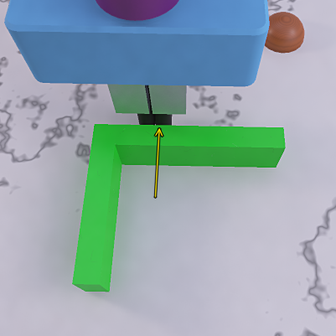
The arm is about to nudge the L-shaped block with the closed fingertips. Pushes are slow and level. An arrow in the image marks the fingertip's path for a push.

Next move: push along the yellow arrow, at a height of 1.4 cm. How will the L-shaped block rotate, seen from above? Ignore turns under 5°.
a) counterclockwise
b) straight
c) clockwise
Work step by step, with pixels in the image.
The push goes from [155, 197] to [159, 129].
In the image, it goes mostly up.
The center of mass is at [154, 174].
The push's line passes through the center of mass.
Pushing up, through the center of mass, slides it with almost no turn.
Answer: b
